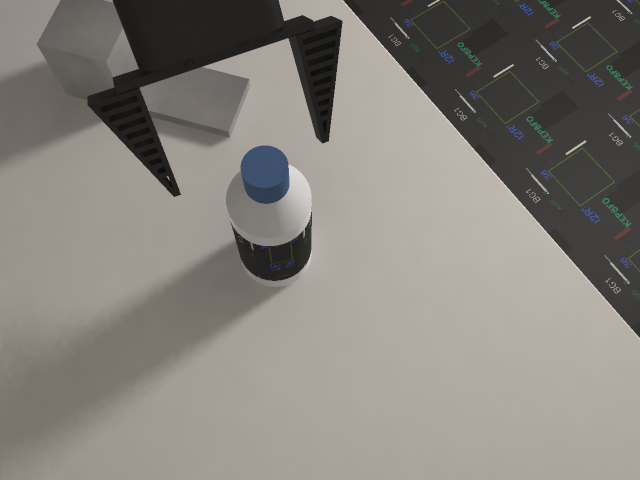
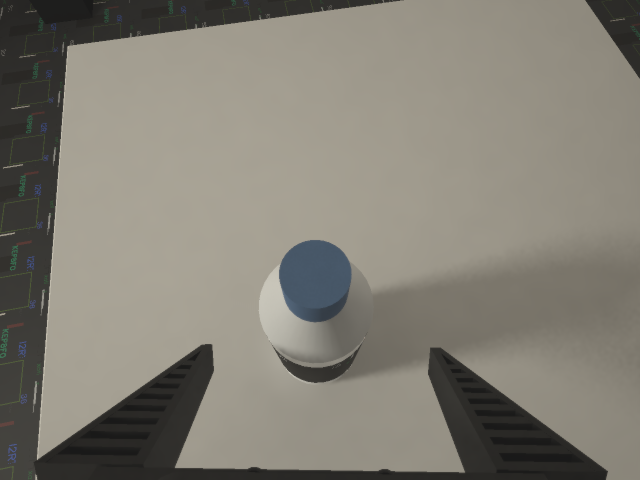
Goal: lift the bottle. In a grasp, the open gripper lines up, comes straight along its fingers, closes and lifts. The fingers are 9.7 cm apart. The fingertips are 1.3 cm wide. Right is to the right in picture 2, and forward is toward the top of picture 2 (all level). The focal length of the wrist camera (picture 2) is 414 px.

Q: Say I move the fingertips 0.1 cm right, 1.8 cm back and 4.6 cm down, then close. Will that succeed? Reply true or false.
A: false

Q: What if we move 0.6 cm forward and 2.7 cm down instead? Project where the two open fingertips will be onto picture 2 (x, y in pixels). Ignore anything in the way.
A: (226, 352) and (415, 355)

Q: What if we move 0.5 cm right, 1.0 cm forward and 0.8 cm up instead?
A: (223, 332) and (443, 335)

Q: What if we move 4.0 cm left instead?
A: (123, 357) and (339, 360)

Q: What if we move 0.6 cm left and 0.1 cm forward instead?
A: (200, 355) and (415, 358)

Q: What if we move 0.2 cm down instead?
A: (214, 358) and (427, 361)

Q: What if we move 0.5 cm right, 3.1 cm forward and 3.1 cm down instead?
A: (240, 308) and (417, 311)

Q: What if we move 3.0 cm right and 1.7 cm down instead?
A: (283, 363) and (483, 365)

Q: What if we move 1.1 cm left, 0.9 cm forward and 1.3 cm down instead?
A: (199, 343) and (399, 346)
